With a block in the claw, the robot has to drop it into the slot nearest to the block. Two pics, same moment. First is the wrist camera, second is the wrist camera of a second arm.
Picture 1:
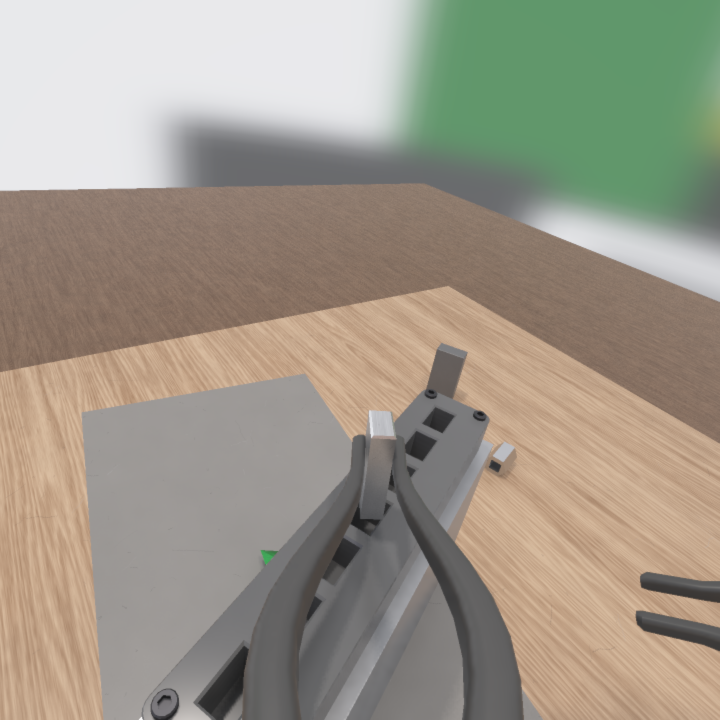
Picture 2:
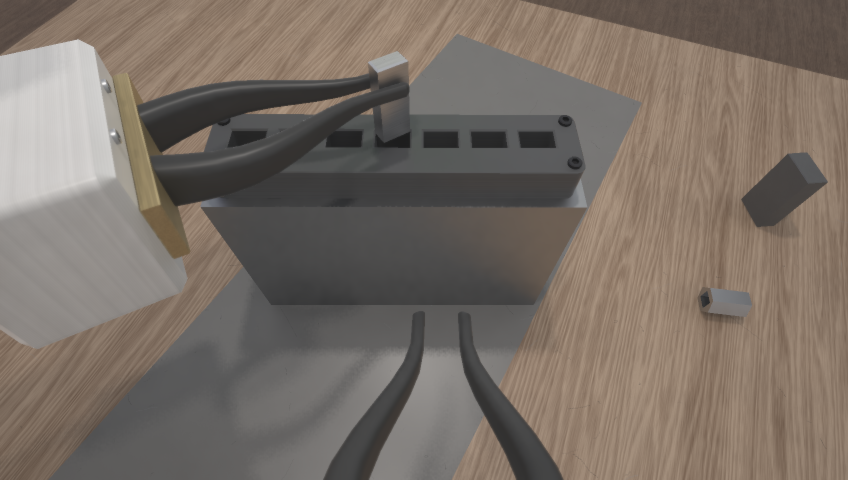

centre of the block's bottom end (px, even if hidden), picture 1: (370, 504)
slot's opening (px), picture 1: (368, 511)
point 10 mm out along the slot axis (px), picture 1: (372, 493)
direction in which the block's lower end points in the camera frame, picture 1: [-0.09, 0.85, 0.51]
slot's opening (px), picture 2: (392, 138)
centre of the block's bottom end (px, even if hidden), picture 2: (392, 133)
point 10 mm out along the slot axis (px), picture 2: (391, 123)
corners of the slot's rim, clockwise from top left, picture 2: (375, 130), (410, 130), (409, 146), (374, 146)
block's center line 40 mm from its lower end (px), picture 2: (388, 61)
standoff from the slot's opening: 3 mm
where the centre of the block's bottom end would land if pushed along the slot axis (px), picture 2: (393, 138)
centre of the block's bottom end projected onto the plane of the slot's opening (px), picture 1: (368, 510)
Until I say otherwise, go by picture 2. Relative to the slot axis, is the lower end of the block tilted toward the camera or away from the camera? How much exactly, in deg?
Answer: toward, 3 degrees
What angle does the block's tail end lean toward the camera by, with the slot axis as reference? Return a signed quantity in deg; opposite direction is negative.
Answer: -3
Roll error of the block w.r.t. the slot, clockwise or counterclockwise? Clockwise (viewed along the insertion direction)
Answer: counterclockwise
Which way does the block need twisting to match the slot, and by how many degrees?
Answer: Clockwise, 33°
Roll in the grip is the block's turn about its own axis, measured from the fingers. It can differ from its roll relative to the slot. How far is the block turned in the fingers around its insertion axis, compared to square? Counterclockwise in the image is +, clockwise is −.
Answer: 4°
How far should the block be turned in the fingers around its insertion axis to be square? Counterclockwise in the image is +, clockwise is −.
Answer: -4°
